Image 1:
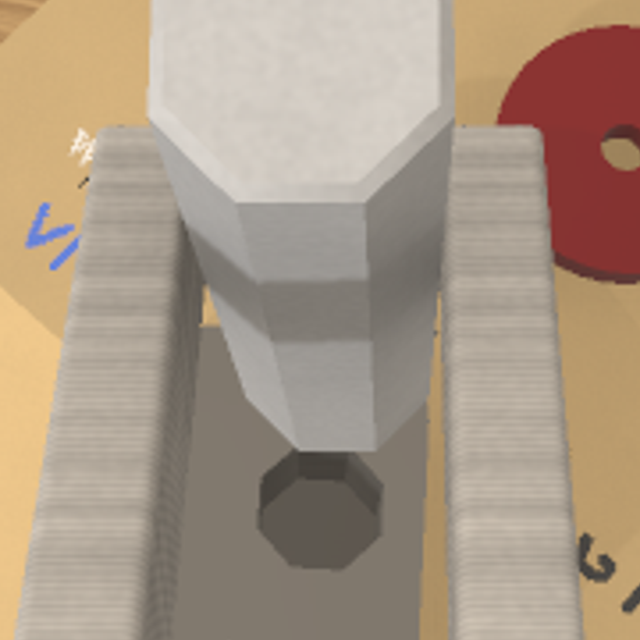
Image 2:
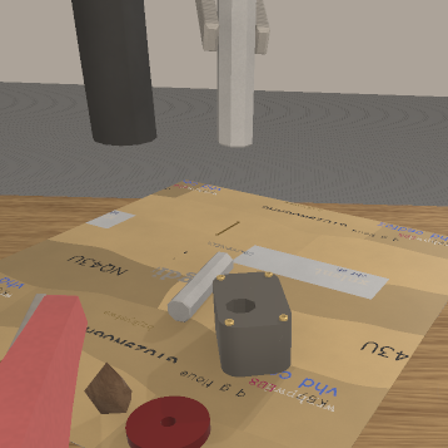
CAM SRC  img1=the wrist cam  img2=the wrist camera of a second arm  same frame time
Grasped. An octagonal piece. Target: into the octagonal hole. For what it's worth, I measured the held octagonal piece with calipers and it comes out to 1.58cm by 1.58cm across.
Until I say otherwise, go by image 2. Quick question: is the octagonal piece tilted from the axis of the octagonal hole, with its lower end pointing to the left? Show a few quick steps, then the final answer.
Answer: Lower end at [234, 143]
50 mm back along its center line: [236, 26]
If it were straight, that would be at [230, 26]
The difference has a component of 5.8 px to the right
At about 2.32 px/mm, that's 5.8 / 2.32 = 2.5 mm
Its top leans asin(2.5 / 50) = 3° that way, so its lower end points to the left
Answer: Yes
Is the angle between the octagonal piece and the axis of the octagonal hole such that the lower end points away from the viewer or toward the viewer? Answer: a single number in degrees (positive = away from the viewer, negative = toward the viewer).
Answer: -1
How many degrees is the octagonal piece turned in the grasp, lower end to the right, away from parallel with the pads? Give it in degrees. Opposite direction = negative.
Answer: 0
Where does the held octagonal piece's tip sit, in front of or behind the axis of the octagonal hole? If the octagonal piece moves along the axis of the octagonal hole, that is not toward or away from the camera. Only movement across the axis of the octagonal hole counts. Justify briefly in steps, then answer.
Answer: Lower end at [234, 143], octagonal hole at [240, 305]
Gap along the axis ≈ 88.4 mm
Pushed straight in, it lands at [240, 304]
Its miss has a component of 1.3 px away from the viewer
Scale that way ≈ 0.89 px/mm
Offset = 1.3 / 0.89 = 1.5 mm
Answer: Behind
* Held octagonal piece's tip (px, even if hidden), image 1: [338, 364]
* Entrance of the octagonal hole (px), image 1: [321, 506]
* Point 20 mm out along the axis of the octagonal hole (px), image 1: [324, 480]
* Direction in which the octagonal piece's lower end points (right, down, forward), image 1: [0.00, 0.28, 0.96]
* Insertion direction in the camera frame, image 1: [-0.05, 0.30, 0.95]
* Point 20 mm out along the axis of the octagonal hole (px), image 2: [239, 273]
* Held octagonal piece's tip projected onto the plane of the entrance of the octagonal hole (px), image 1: [319, 518]
